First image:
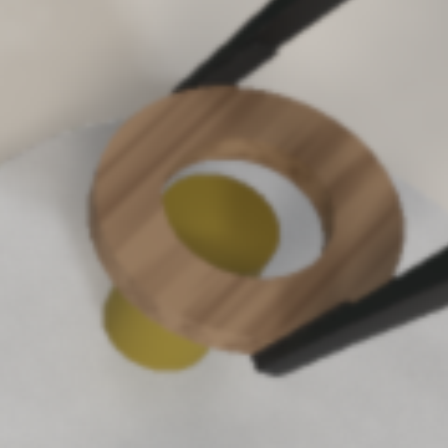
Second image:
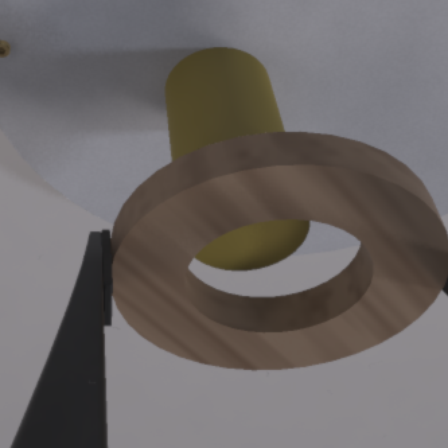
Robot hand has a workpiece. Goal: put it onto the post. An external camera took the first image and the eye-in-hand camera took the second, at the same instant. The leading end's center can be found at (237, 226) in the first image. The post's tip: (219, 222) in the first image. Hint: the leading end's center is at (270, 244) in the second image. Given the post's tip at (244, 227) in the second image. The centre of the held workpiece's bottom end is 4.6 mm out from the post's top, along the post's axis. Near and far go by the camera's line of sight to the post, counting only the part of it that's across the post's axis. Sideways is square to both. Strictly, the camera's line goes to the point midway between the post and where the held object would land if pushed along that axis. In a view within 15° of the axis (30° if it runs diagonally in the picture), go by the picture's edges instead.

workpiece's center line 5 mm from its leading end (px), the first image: (244, 213)
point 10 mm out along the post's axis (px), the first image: (235, 195)
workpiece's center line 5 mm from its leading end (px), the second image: (275, 268)
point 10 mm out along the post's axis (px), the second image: (253, 272)
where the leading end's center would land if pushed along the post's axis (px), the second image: (266, 224)
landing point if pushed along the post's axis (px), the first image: (229, 239)
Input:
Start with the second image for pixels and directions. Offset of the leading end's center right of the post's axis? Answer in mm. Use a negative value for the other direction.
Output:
4.4
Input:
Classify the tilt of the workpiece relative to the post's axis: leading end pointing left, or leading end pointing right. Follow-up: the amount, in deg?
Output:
right, 1°
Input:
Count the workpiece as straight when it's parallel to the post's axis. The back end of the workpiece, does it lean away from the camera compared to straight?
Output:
Yes
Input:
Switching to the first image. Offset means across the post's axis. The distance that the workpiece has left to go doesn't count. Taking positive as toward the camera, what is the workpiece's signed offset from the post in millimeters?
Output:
+2.5 mm
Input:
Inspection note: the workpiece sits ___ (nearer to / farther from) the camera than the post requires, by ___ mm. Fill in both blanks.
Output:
Nearer to, 2.5 mm
